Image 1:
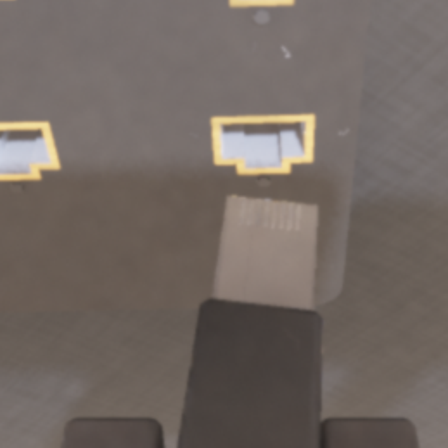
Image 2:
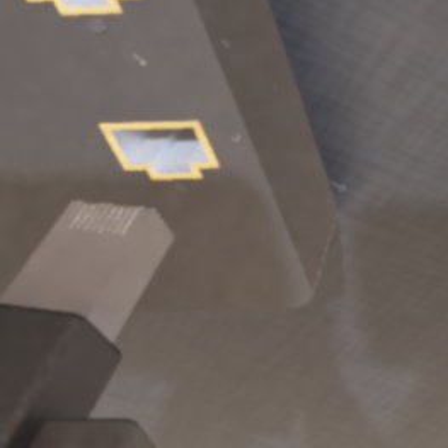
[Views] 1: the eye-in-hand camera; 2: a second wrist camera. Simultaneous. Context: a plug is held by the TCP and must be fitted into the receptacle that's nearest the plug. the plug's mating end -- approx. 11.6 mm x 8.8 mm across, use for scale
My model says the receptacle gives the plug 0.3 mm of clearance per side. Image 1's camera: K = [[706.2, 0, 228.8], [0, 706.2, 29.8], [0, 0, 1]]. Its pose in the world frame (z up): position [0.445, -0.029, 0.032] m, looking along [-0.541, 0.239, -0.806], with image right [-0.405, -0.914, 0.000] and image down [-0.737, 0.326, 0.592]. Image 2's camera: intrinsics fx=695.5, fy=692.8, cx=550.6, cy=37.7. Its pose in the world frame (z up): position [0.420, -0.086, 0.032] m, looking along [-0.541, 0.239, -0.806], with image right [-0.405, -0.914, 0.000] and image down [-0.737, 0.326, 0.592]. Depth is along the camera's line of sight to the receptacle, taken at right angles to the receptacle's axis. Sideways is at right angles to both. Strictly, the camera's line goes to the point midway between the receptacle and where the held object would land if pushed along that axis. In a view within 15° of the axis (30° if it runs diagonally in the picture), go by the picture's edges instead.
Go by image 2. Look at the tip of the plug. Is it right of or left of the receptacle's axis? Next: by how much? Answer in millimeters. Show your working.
Leading end at (125, 217), receptacle at (160, 146)
Gap along the axis ≈ 12.5 mm
Pushed straight in, it lands at (167, 150)
Its miss has a component of 7.6 px right
Scale that way ≈ 7.35 px/mm
Offset = 7.6 / 7.35 = 1.0 mm
=> 1.0 mm right
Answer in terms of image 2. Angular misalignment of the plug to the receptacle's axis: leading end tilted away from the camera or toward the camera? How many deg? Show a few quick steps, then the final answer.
Leading end at (125, 217)
20 mm back along its center line: (24, 371)
If it were straight, that would be at (35, 362)
The difference has a component of 15.2 px away from the camera
At about 4.4 px/mm, that's 15.2 / 4.4 = 3.5 mm
Its rear end leans asin(3.5 / 20) = 10° that way, so its leading end points toward the camera
=> 10° toward
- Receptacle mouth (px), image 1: (263, 140)
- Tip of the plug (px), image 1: (271, 213)
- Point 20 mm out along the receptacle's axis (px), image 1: (269, 257)
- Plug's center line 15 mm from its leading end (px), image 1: (260, 325)
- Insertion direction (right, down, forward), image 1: [0.00, -0.59, 0.81]
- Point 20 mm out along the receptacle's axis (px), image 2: (87, 261)
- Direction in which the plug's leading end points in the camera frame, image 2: [0.13, -0.68, 0.72]
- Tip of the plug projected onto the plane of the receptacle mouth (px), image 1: (267, 144)
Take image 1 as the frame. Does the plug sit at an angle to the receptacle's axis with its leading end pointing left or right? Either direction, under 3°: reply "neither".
Right
